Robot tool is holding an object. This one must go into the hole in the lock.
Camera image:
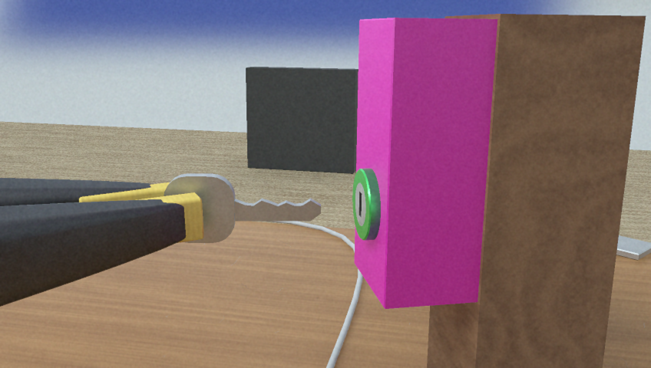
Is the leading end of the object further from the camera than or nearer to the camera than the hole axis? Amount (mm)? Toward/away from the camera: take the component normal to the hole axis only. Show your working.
Tip at (320, 208), hole at (360, 204)
Gap along the axis ≈ 12.5 mm
Pushed straight in, it lands at (363, 206)
Its miss has a component of 2.9 px nearer to the camera
Scale that way ≈ 0.82 px/mm
Offset = 2.9 / 0.82 = 3.5 mm
Final answer: nearer, 3.5 mm

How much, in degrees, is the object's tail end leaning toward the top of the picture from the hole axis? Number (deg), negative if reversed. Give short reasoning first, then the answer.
Tip at (320, 208)
30 mm back along its center line: (215, 208)
If it were straight, that would be at (214, 213)
The difference has a component of 5.0 px toward the top of the picture
At about 3.56 px/mm, that's 5.0 / 3.56 = 1.4 mm
Its tail end leans asin(1.4 / 30) = 3° that way, so its tip points toward the bottom of the picture
Final answer: 3

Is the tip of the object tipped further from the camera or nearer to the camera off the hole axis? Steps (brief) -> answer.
If it were straight, the object would be seen about 80° from end-on
It's seen about 89° from end-on
Its tail end leans 89 - 80 = 9° further from the camera, so its tip points nearer to the camera
Final answer: nearer

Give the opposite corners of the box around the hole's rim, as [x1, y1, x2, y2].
[359, 191, 361, 217]

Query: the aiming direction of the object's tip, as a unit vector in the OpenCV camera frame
[1.00, 0.00, 0.03]

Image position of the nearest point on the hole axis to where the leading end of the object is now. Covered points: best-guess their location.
(318, 206)

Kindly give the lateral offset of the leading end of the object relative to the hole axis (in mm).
3.6 mm
